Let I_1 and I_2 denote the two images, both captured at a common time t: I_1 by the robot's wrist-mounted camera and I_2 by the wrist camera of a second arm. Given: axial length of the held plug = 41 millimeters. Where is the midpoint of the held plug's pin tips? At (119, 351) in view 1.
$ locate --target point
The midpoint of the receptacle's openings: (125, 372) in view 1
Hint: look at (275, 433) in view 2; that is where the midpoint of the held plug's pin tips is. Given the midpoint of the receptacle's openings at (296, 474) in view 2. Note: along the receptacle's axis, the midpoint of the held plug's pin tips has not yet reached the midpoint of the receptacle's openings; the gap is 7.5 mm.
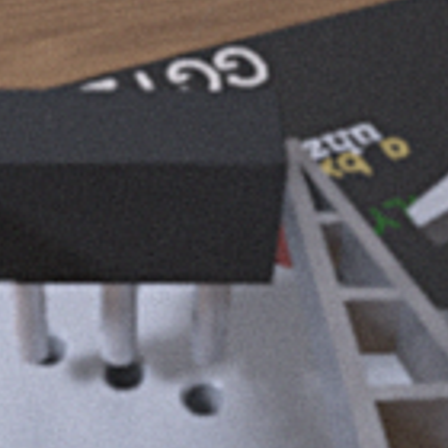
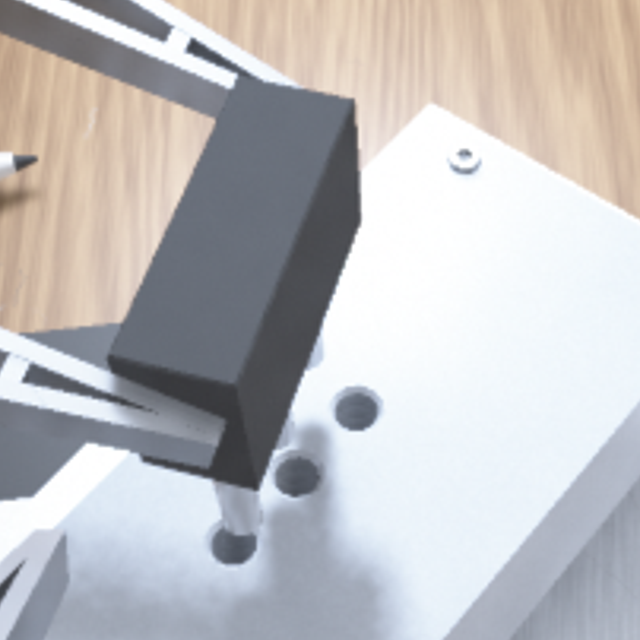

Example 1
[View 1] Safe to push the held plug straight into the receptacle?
Not yet. Turn the held plug 22 deg clockwise, as seen from its rear end. Shift the held plug 0.8 mm right and 2.3 mm away from the camera. Then push it straight in.
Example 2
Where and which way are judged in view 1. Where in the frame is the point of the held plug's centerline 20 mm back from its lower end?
(120, 251)
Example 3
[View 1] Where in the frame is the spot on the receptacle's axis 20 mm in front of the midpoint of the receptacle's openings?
(126, 278)
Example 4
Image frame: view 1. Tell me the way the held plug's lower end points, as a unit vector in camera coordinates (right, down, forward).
[0.01, 0.79, 0.62]
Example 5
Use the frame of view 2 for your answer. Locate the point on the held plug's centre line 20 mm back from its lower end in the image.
(258, 340)
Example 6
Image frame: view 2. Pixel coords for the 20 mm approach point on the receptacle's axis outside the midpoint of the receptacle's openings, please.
(281, 388)
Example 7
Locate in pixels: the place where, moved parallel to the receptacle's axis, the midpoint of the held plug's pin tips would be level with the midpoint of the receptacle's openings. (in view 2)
(281, 464)
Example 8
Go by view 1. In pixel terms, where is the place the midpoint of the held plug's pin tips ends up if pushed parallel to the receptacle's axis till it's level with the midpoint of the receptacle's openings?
(119, 384)
